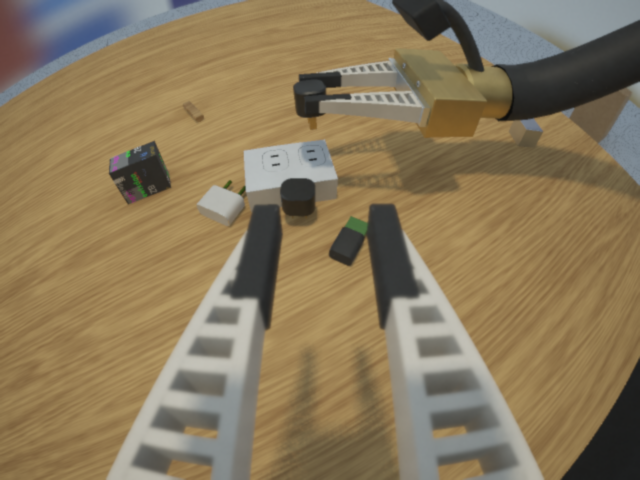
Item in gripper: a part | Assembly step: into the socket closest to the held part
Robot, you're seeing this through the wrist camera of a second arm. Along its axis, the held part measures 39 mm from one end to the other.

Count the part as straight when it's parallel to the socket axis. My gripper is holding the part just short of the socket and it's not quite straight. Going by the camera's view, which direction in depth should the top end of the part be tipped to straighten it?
Toward the camera

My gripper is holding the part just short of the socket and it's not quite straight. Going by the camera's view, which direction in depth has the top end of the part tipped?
Away from the camera

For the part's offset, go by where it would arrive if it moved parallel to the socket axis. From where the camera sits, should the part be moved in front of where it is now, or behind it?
behind

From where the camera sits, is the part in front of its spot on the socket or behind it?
in front

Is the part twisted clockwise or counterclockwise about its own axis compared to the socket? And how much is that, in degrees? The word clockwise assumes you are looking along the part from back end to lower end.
2° clockwise

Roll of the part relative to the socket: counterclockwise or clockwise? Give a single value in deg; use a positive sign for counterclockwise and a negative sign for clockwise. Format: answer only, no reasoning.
-2
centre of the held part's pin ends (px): [312, 126]
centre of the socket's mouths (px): [311, 155]
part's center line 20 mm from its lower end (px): [310, 106]
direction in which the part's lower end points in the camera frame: [0.06, 0.66, 0.75]
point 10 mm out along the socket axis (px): [311, 147]
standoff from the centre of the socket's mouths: 40 mm
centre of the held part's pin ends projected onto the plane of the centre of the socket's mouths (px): [312, 158]
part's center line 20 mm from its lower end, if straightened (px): [312, 107]
